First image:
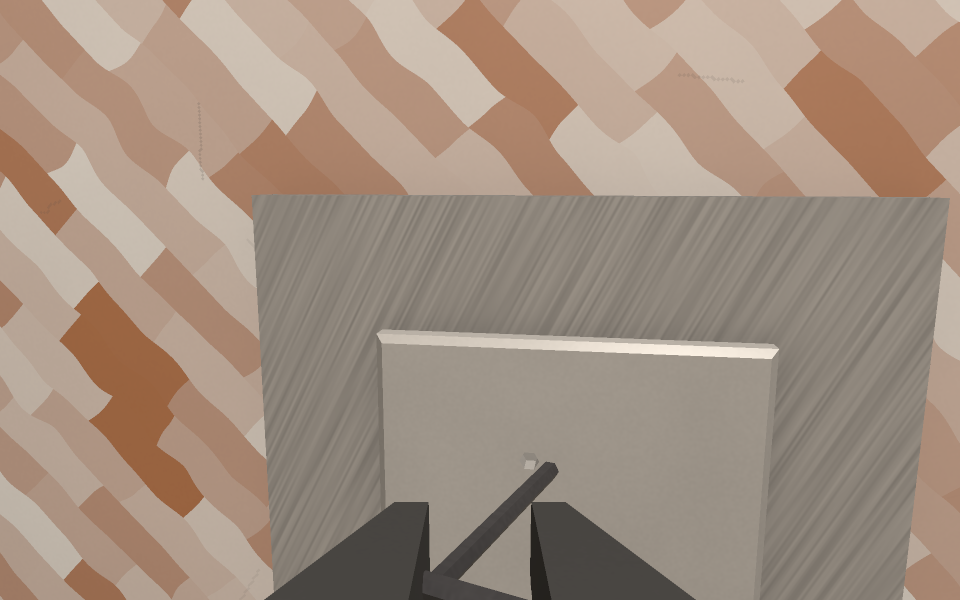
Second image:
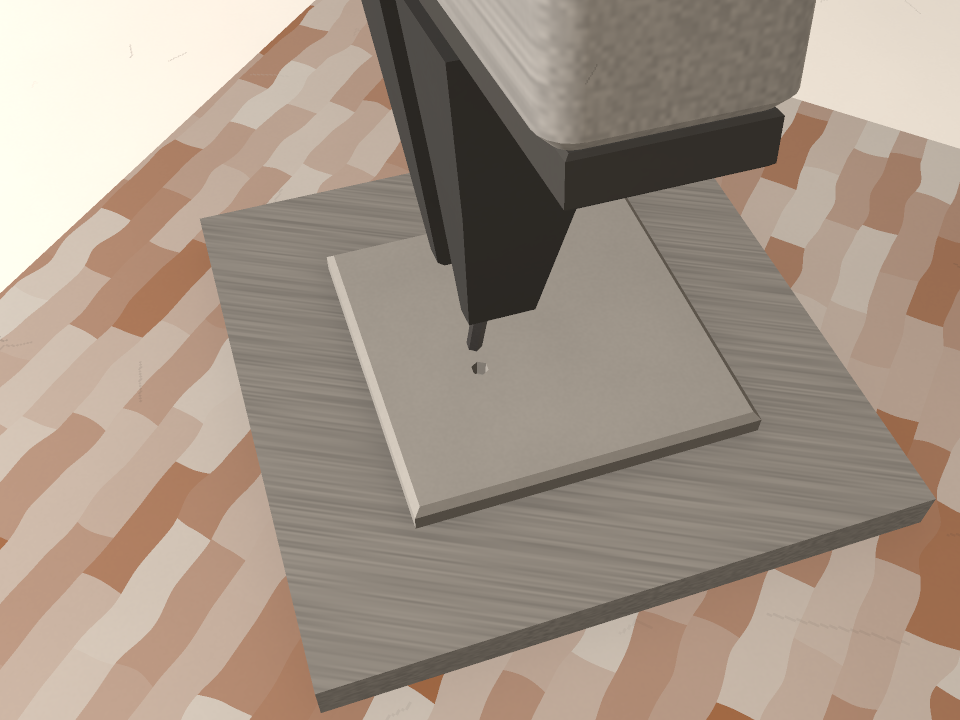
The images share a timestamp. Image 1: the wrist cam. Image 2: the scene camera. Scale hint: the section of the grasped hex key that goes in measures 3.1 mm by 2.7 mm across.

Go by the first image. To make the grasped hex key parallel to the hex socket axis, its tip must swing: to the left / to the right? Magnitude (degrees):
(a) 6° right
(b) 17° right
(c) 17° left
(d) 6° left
c
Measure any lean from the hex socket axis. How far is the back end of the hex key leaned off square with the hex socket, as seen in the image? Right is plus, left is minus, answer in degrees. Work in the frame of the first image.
-17°
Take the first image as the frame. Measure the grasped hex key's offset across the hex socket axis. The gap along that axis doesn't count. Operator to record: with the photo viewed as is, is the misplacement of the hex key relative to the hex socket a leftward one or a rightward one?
Rightward
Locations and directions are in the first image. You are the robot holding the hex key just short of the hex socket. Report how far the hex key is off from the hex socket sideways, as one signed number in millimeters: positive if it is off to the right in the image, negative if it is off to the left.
+3.8 mm
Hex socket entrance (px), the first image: (529,461)
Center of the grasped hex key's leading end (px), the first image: (550,469)
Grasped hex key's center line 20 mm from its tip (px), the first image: (500,520)
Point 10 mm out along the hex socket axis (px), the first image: (523,486)
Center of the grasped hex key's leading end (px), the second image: (474,344)
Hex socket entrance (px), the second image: (479,368)
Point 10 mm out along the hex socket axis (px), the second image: (480,335)
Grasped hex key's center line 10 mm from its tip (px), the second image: (478,323)
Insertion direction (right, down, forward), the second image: [-0.01, 0.62, 0.79]
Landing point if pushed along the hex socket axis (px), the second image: (474,353)
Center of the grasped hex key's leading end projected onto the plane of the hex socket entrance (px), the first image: (551,463)
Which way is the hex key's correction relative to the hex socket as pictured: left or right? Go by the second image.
Right
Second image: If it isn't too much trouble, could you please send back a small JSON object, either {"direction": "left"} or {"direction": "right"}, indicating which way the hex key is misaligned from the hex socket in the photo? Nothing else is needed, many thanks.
{"direction": "left"}
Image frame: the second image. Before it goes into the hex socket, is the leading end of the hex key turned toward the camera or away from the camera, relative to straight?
away
